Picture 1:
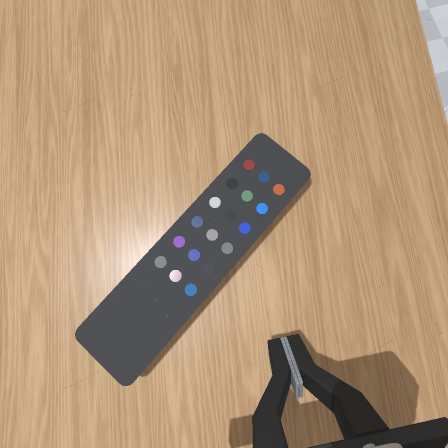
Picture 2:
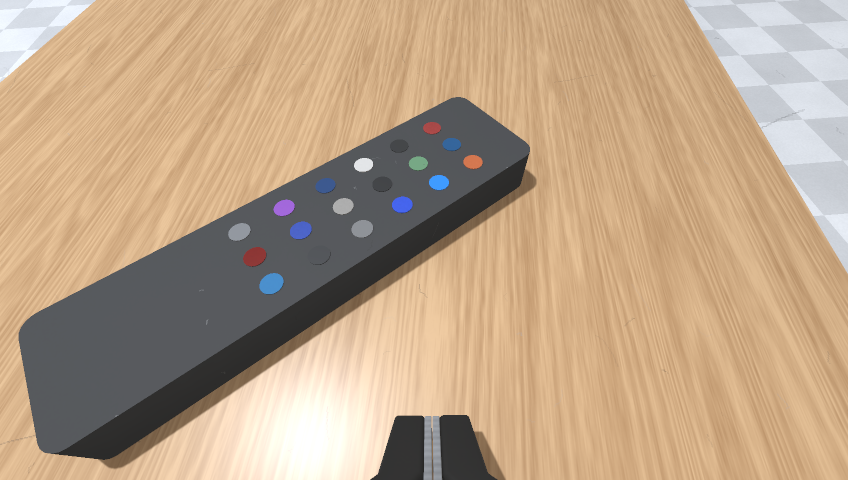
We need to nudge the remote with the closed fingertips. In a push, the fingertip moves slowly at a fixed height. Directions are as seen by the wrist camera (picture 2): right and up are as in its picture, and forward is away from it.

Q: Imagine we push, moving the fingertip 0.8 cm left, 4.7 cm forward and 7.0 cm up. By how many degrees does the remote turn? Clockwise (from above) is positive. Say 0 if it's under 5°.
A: -19

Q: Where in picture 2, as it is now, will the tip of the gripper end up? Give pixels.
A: [407, 189]

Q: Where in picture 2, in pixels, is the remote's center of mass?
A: [318, 239]

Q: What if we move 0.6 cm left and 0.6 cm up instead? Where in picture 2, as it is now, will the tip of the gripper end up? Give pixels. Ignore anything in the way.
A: [407, 418]
